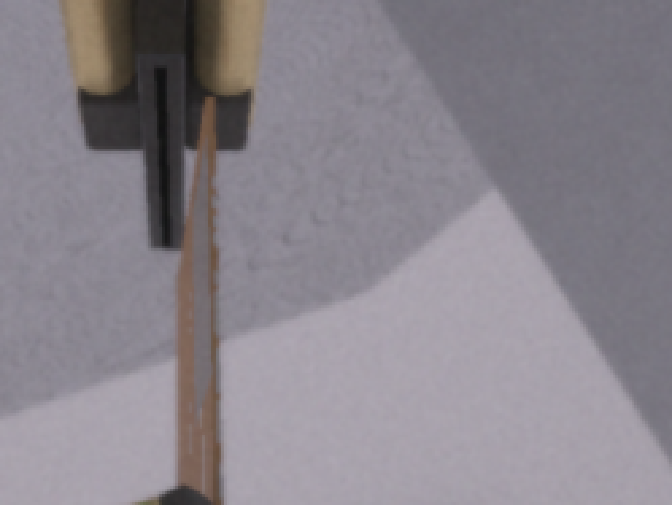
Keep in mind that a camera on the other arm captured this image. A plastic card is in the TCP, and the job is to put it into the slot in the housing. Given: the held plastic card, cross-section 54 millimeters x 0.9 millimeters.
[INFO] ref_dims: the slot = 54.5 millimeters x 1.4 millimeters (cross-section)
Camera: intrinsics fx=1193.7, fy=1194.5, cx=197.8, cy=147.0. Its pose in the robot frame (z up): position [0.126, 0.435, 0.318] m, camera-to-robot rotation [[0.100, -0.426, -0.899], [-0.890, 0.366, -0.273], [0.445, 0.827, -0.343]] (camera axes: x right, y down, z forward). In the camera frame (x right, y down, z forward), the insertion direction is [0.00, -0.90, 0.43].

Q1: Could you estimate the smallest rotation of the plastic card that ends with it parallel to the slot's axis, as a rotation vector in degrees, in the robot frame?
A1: [-1, -2, 1]
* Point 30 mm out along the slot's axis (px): (159, 407)
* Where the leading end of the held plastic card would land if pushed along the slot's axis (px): (192, 174)
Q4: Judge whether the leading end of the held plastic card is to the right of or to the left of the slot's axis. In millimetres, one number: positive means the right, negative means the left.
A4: 4
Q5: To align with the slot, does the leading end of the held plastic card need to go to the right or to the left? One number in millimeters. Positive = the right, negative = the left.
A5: -4
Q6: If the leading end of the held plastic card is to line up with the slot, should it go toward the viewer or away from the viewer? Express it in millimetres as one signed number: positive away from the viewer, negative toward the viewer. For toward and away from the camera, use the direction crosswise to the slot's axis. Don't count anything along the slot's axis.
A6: -1
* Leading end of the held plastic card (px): (192, 203)
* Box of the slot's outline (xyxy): [154, 70, 171, 244]
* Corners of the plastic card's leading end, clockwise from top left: (204, 102), (213, 102), (182, 278), (176, 278)
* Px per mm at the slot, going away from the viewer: 3.2
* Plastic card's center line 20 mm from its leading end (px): (194, 357)
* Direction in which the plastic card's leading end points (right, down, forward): [-0.01, -0.89, 0.46]
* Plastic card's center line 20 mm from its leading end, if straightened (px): (191, 359)
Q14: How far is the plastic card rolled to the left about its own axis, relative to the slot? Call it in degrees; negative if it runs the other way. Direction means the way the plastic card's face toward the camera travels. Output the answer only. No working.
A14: -4
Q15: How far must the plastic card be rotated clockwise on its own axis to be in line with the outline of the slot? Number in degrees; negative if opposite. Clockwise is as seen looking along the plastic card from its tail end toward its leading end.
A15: -4
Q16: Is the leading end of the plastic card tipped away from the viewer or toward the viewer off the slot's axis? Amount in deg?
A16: Away, 2 deg
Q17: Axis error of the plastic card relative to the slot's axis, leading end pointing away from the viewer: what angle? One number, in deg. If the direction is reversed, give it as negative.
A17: 2
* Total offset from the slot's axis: 4 mm
